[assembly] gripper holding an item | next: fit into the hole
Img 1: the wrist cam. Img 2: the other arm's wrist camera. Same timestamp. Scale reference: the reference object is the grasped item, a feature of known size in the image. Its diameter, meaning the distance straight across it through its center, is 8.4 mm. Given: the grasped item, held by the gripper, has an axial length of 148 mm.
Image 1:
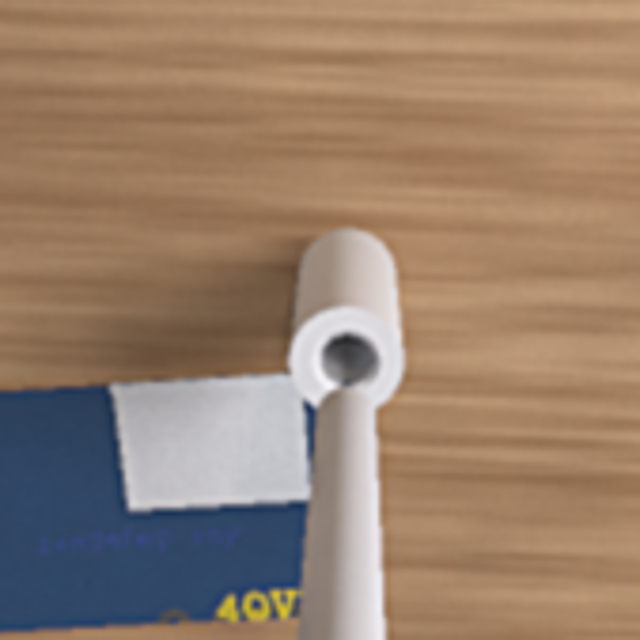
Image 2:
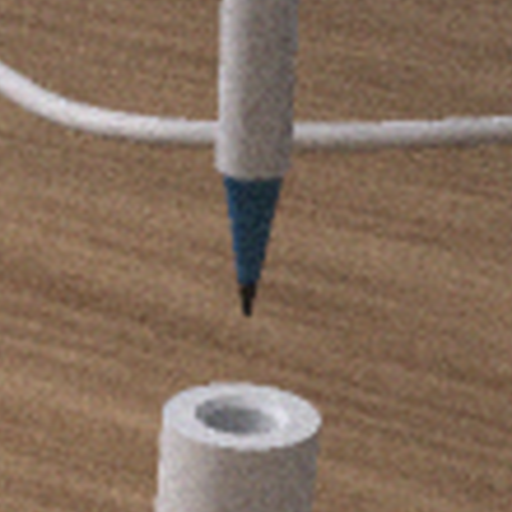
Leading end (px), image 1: (346, 383)
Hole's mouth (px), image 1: (346, 362)
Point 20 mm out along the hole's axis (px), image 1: (346, 404)
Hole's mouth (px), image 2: (242, 415)
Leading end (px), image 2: (246, 315)
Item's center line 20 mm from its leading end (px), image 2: (254, 155)
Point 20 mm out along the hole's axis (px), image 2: (255, 255)
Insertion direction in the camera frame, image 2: [-0.10, 0.97, 0.24]
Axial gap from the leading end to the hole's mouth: 13 mm
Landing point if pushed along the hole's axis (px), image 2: (238, 417)
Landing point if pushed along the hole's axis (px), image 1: (346, 357)

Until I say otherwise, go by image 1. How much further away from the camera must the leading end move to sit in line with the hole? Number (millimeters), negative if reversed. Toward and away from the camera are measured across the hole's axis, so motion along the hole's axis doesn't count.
1

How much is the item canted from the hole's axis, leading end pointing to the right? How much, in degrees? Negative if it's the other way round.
0

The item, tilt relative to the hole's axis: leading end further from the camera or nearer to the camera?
Further
